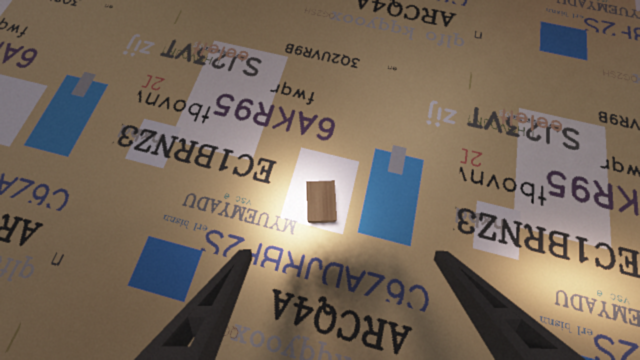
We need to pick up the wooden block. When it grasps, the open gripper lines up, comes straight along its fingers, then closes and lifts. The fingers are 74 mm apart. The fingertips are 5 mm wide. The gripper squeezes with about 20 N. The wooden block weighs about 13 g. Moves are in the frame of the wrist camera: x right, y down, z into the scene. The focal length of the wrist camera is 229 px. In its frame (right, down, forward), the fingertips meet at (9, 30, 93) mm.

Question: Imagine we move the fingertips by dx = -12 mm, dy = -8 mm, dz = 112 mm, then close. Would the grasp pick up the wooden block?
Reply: Yes

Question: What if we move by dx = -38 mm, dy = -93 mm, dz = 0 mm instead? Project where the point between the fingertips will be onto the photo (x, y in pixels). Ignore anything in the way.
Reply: (248, 23)

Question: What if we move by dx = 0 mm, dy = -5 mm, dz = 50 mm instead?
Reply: (335, 220)

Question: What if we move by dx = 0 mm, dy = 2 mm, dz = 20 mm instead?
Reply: (338, 245)

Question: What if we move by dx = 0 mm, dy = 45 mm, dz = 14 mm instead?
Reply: (340, 341)

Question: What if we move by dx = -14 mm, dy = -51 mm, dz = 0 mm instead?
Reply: (309, 129)

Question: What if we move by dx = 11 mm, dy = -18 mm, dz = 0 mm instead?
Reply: (370, 210)

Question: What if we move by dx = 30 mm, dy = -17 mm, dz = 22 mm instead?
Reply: (399, 207)

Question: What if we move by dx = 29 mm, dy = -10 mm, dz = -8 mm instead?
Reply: (424, 234)
